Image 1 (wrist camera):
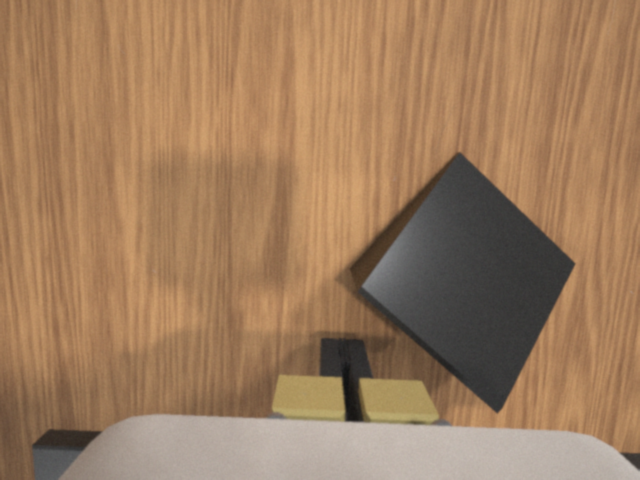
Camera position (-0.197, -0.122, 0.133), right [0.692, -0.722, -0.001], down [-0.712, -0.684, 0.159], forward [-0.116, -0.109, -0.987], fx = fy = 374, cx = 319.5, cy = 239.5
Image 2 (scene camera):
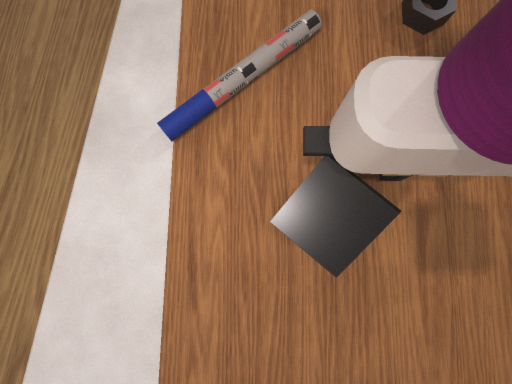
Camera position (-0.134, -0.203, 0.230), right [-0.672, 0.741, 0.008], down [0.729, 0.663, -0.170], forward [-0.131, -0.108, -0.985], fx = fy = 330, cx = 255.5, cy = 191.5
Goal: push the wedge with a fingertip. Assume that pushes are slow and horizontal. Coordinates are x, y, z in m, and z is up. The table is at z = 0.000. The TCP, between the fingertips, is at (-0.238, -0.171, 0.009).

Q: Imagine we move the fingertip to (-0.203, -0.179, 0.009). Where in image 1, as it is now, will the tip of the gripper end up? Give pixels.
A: (429, 310)

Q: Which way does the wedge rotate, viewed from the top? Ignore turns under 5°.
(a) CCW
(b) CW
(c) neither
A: c

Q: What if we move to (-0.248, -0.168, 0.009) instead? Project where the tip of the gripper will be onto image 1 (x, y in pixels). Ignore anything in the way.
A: (314, 375)

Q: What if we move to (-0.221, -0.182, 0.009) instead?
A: (396, 350)
